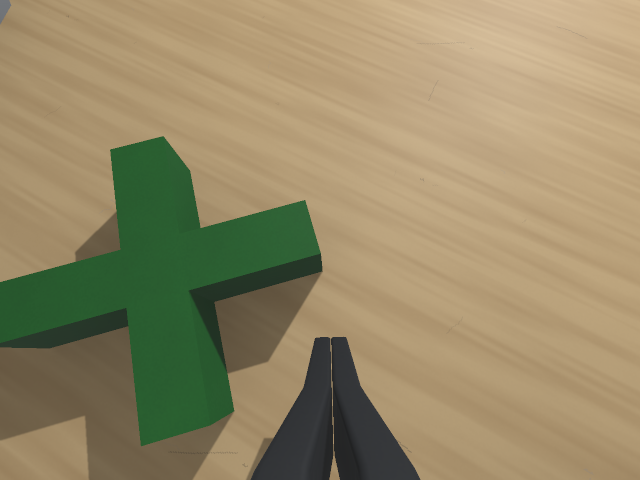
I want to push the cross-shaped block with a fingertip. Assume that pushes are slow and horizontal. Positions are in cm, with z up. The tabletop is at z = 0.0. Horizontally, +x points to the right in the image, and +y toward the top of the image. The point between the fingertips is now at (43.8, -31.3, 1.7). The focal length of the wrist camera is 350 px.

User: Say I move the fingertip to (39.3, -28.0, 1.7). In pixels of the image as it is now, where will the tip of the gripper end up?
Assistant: (195, 261)

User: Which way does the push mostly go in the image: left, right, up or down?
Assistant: left

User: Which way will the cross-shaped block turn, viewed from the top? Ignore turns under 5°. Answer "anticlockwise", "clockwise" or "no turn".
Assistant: anticlockwise

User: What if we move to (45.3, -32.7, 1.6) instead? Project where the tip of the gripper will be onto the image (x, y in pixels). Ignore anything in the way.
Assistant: (383, 420)

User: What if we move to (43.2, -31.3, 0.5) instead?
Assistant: (313, 367)

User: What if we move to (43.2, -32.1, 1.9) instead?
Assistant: (308, 398)
